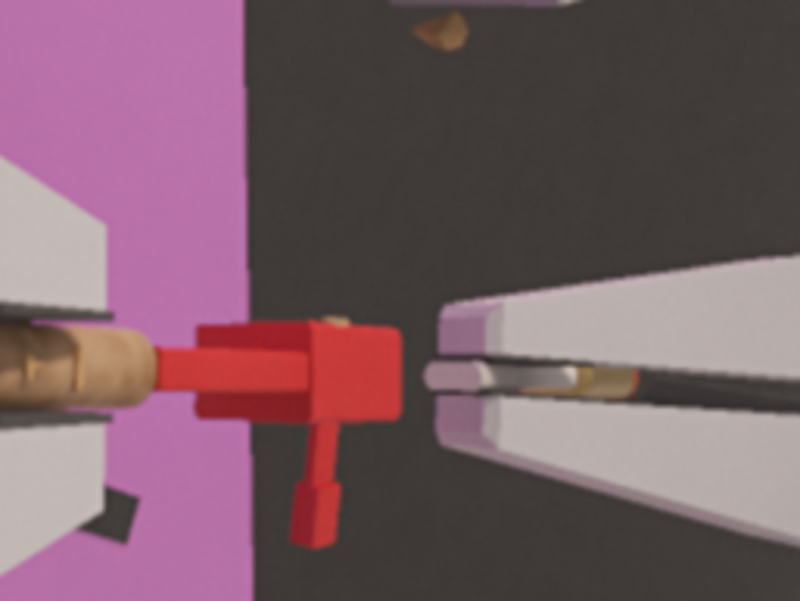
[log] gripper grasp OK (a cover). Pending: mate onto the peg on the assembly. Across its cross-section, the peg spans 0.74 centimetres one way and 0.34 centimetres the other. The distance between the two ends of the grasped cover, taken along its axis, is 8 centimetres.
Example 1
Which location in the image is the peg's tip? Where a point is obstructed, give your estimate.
(453, 376)
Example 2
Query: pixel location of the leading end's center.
(343, 374)
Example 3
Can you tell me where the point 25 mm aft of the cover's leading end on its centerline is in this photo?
(232, 371)
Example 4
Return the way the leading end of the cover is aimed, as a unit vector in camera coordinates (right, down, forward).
[0.58, 0.08, 0.81]
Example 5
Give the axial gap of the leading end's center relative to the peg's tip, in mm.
24.6 mm
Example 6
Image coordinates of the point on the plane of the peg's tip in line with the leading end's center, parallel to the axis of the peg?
(412, 374)
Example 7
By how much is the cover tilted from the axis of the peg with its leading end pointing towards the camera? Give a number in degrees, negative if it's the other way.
5.3
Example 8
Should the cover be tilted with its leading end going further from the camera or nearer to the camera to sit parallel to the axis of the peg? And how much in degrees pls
Further, 5.3°
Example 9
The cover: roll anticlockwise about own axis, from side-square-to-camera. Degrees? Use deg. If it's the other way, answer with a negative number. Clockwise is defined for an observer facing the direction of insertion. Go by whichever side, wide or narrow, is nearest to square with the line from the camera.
0.5
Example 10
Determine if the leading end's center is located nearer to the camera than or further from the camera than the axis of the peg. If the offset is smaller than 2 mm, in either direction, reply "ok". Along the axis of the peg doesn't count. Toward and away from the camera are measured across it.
Further
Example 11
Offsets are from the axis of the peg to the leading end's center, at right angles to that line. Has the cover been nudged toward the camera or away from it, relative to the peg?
Away from it
